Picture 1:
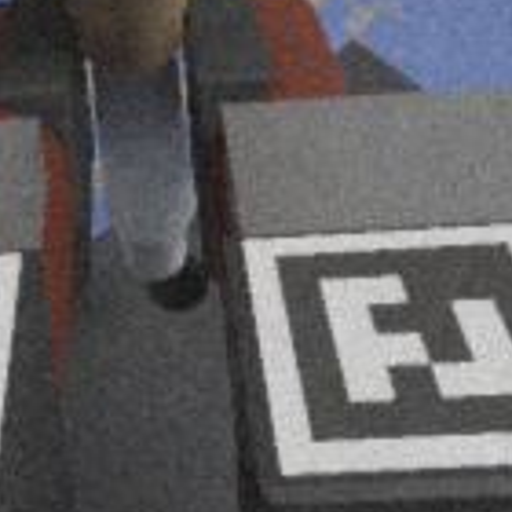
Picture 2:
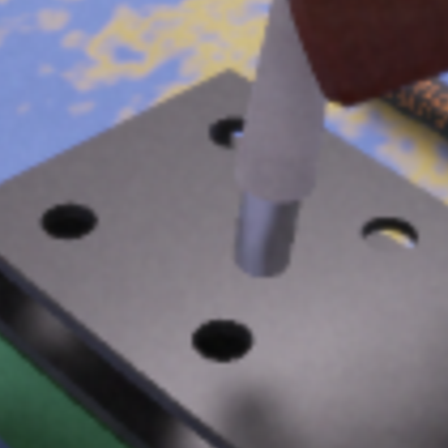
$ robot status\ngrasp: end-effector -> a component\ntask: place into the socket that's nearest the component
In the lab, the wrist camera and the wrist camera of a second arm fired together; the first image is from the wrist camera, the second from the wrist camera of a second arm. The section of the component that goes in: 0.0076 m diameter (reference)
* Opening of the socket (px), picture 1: (176, 281)
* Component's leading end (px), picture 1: (154, 250)
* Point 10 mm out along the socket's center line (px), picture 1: (173, 243)
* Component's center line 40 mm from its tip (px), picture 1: (135, 73)
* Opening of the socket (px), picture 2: (222, 340)
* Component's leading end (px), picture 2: (260, 259)
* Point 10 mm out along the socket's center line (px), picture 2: (223, 286)
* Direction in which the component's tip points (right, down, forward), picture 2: [-0.20, 0.79, 0.58]
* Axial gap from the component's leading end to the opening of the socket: 1.65 cm
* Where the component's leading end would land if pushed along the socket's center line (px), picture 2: (256, 350)
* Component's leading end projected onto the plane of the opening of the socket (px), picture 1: (161, 314)
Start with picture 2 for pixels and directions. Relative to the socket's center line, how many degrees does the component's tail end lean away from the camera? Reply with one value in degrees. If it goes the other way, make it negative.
1
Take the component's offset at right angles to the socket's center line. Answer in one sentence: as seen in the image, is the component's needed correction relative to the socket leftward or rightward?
Its needed correction is leftward.
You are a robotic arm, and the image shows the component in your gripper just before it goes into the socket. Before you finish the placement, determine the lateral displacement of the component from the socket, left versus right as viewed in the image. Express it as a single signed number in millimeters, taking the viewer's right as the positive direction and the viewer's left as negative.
+4.7 mm
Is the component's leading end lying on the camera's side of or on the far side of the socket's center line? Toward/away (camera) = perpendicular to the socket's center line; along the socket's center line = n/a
Camera's side
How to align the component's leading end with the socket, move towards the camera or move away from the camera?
Away
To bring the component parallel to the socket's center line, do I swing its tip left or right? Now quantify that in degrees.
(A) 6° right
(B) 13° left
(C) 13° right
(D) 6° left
A
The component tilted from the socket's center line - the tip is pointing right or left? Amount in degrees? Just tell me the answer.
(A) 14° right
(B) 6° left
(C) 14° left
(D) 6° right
B
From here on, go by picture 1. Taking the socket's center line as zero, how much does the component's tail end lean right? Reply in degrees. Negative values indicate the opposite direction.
0
